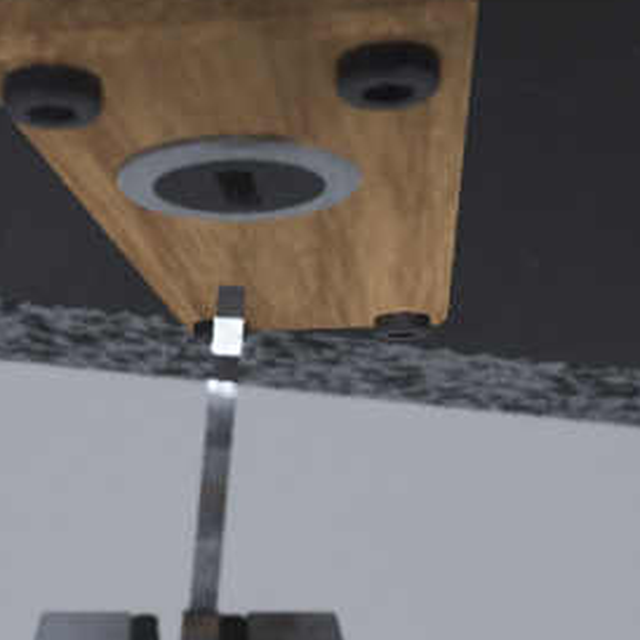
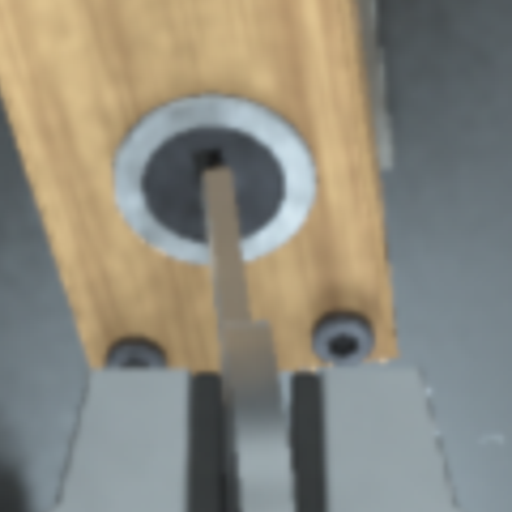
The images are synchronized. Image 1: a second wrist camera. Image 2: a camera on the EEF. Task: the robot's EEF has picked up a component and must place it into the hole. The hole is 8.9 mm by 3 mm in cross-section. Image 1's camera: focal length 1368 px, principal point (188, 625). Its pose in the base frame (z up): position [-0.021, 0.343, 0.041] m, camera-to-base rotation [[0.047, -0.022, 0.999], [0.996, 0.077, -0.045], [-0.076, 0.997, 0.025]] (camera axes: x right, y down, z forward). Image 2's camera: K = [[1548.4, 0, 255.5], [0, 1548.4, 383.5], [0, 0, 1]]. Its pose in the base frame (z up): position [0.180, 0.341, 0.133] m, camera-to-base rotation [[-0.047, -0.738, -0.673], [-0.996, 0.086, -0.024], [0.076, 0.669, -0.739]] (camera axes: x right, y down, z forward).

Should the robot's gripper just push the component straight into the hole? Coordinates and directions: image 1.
No. Swing the component's rear end 5° to the right, pivoting on its leading end. Turn it 9° anticlockwise, as seen from its rear end. Shift the component 1 mm to the right and 5 mm toward the viewer. Then slide it straight in.
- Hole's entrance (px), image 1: (239, 187)
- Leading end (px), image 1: (231, 288)
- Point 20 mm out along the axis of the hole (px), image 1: (239, 432)
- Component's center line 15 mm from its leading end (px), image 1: (215, 464)
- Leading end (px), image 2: (216, 188)
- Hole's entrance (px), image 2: (213, 187)
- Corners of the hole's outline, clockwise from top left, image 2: (190, 151), (220, 147), (236, 221), (207, 225)
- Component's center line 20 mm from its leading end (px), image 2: (233, 327)
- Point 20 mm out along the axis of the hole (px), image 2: (209, 320)
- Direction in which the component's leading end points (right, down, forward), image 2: [-0.09, -0.66, 0.74]
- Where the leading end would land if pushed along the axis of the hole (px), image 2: (217, 144)
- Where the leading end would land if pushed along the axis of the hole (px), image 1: (231, 205)
